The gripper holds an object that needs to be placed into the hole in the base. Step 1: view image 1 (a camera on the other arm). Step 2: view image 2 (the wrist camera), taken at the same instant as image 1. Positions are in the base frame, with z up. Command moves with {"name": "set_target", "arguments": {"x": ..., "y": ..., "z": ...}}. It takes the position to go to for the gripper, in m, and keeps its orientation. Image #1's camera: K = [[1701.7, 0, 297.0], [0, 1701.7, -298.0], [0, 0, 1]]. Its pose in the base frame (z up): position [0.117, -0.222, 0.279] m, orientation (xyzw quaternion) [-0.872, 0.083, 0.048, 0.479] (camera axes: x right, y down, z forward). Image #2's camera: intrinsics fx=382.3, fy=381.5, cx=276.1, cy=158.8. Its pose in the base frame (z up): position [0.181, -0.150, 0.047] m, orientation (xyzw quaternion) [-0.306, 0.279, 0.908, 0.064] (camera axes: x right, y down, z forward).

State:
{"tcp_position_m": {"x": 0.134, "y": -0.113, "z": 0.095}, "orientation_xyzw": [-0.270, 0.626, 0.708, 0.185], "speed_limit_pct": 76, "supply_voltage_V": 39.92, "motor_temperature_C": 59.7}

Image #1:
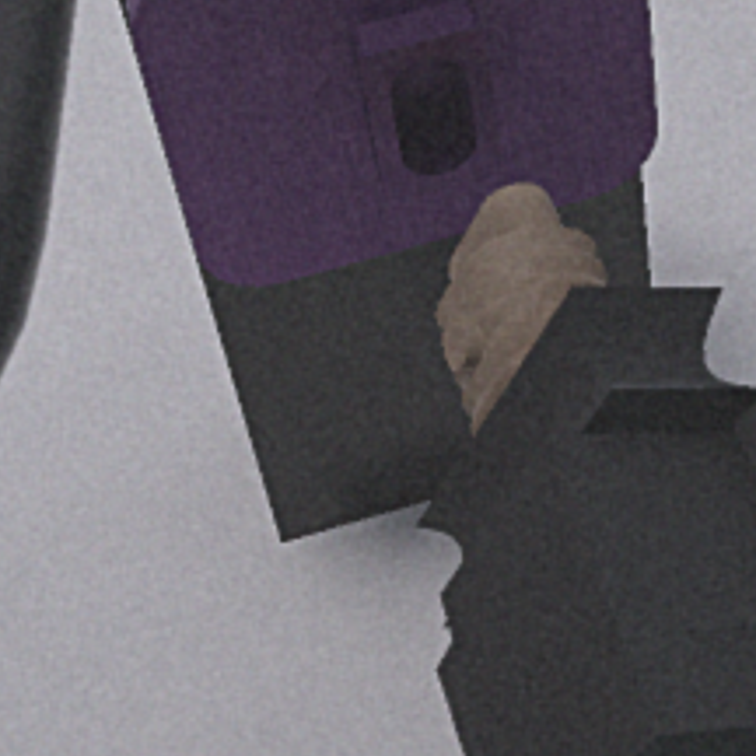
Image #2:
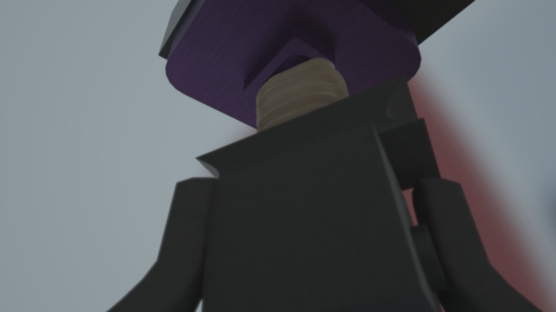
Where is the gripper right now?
{"x": 0.134, "y": -0.113, "z": 0.095}

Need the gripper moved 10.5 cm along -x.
{"name": "set_target", "arguments": {"x": 0.029, "y": -0.113, "z": 0.095}}

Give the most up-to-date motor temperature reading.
59.7 C

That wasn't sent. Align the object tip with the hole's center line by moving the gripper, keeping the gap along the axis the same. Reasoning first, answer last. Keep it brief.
Now at {"x": 0.134, "y": -0.113, "z": 0.095}
Move by {"x": -0.004, "y": 0.000, "z": 0.010}
x: 0.134 - 0.004 = 0.130
y: -0.113 + 0.000 = -0.113
z: 0.095 + 0.010 = 0.105
Final answer: {"name": "set_target", "arguments": {"x": 0.130, "y": -0.113, "z": 0.105}}
